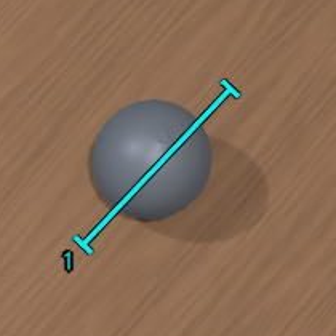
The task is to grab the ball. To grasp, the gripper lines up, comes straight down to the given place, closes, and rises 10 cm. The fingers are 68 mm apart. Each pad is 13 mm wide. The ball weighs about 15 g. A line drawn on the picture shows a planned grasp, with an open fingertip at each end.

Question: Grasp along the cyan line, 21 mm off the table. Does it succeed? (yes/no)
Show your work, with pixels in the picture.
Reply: Open fingertips: (83, 244) and (230, 88)
Way in: clear.
The fingers overlap it by 15 mm from their tips.
Width at the pads: 34 mm
Once gripped, the pads press on it about 10° from head-on.
Weight: about 15 g
Center of mass: (151, 159), 3 mm horizontally from the middle of where it's gripped
The pads can hold that.
Answer: yes
